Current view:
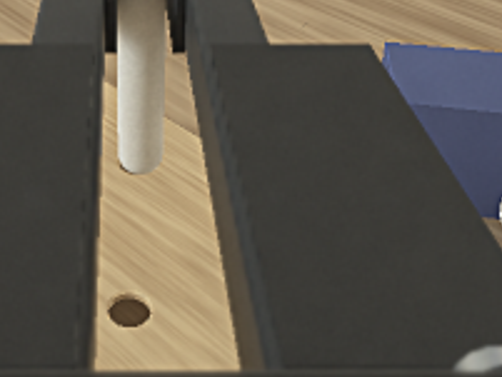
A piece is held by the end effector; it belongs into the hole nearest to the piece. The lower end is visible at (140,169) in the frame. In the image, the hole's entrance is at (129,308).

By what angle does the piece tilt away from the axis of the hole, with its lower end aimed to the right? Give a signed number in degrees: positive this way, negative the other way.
0

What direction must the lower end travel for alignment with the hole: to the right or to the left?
left

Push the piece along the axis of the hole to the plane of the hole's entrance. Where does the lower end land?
(138,316)

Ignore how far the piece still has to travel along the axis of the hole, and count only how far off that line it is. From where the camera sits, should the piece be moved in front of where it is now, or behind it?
behind

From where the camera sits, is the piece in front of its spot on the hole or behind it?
in front

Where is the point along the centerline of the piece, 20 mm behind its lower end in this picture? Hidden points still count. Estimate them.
(141,75)

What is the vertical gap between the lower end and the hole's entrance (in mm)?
35.9 mm
